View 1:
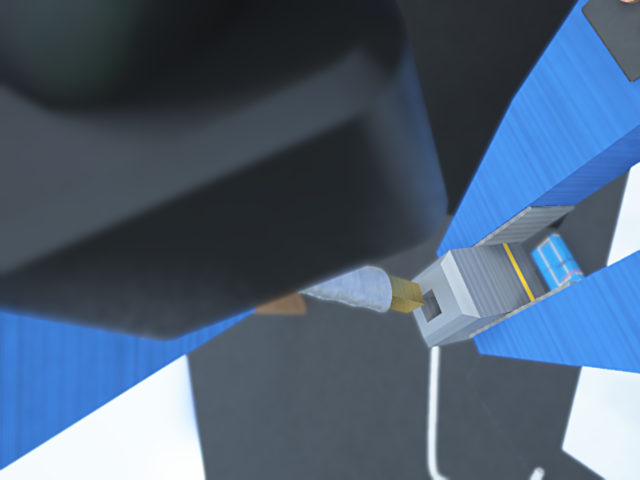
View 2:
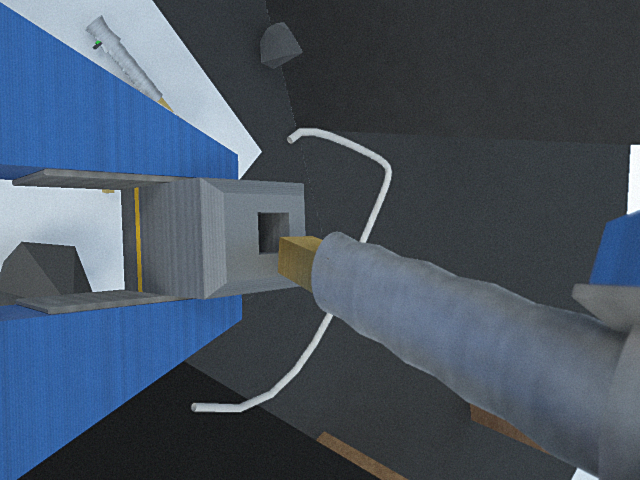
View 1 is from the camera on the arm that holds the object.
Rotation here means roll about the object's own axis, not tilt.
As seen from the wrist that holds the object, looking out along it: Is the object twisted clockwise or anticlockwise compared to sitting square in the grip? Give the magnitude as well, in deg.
30 deg anticlockwise

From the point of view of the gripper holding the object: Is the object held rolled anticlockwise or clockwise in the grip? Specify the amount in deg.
30 deg anticlockwise

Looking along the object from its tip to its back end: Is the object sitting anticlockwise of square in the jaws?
no
